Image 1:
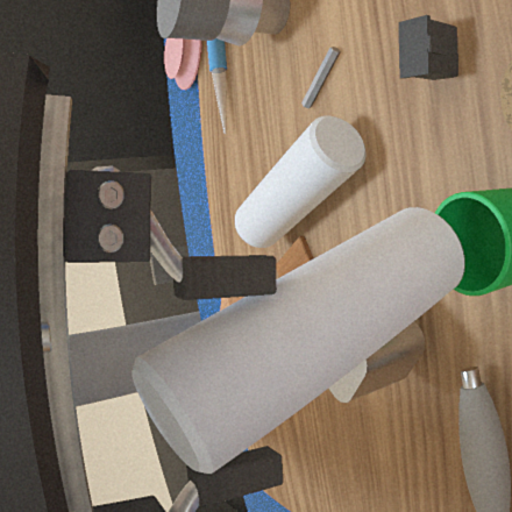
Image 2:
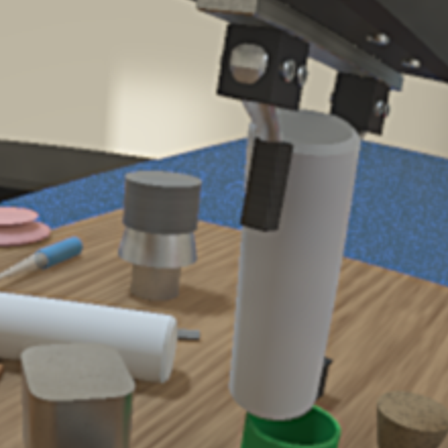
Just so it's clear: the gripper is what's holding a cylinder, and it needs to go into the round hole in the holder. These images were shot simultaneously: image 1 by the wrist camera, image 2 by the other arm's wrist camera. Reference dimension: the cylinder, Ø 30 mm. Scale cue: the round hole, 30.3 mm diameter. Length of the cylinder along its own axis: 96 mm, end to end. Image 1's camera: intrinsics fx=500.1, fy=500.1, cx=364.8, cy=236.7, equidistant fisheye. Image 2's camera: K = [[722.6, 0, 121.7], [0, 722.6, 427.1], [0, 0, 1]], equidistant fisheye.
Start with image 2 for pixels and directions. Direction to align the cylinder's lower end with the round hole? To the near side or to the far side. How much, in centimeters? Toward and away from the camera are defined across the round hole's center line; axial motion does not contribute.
near side, 0.28 cm
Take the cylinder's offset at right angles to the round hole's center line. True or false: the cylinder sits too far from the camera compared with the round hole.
True
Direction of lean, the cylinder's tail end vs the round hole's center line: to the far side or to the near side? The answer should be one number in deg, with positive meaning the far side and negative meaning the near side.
-16
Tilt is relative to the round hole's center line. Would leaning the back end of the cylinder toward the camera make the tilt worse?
Yes
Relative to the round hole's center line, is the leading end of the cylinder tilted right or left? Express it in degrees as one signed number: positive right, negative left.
+1
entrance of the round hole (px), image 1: (466, 244)
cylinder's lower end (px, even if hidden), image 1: (427, 249)
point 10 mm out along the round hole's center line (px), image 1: (446, 249)
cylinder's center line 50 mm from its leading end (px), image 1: (314, 325)
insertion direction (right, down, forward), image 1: [0.76, -0.12, 0.63]
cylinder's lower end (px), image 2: (272, 392)
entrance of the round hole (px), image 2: (293, 422)
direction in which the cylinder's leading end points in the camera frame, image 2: [0.04, 0.70, 0.72]
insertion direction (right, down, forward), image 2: [-0.06, 0.86, 0.51]
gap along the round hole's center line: 0.82 cm
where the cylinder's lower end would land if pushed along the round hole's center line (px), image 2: (268, 413)
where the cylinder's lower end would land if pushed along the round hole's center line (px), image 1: (444, 246)
